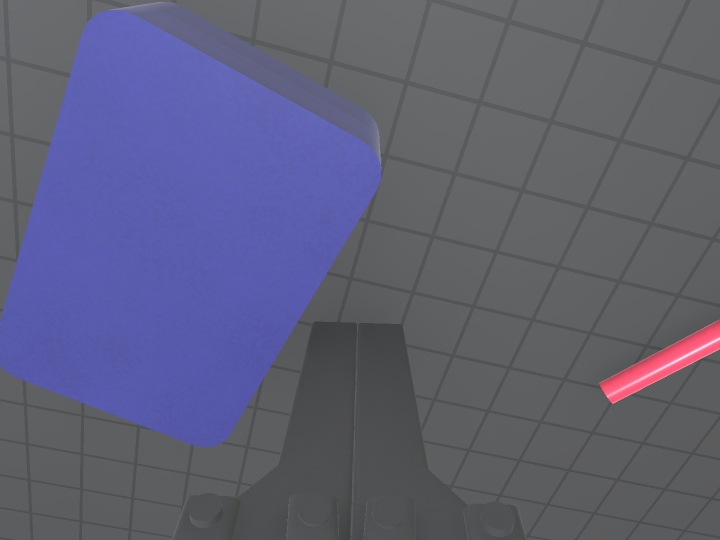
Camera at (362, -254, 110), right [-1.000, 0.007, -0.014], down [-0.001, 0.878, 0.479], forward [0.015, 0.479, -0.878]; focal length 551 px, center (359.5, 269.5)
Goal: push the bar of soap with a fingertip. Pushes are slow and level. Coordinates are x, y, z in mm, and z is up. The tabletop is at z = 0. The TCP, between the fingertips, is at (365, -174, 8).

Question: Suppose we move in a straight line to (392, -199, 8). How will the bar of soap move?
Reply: It slides along with almost no turn.

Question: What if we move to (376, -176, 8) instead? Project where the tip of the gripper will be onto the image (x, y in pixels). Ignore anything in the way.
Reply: (308, 356)
